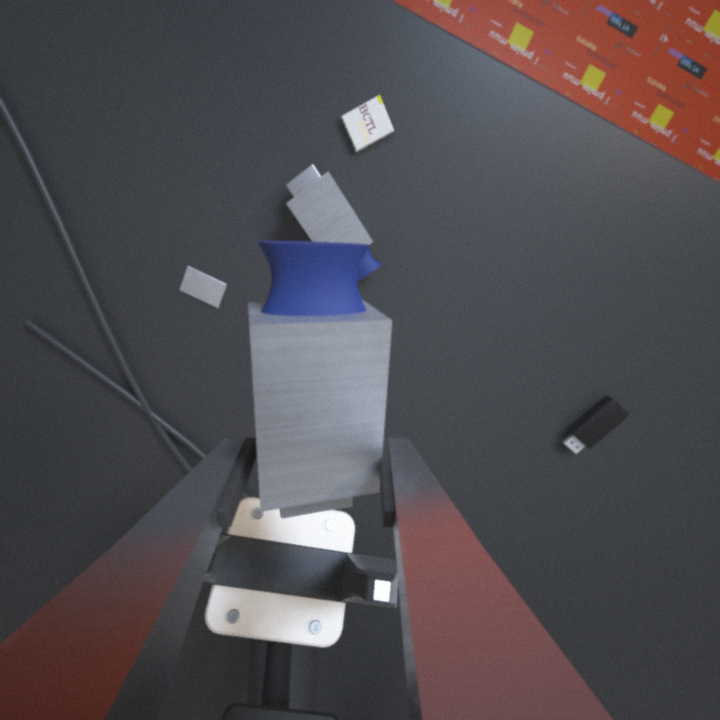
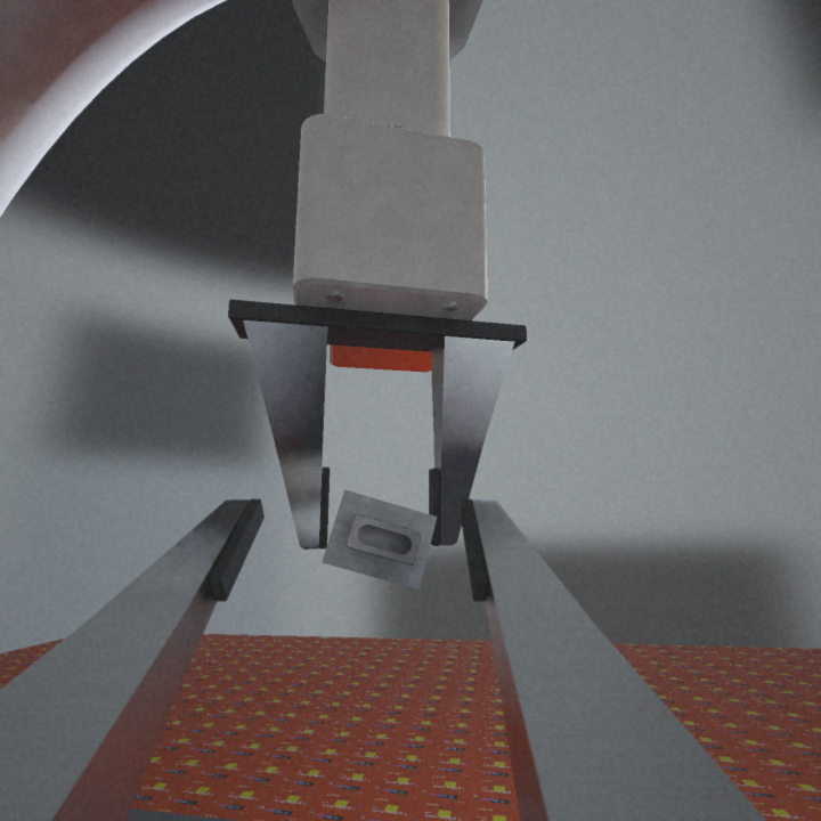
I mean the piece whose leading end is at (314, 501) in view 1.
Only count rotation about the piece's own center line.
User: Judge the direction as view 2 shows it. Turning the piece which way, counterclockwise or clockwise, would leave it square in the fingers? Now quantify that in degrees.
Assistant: Counterclockwise, 16.4°
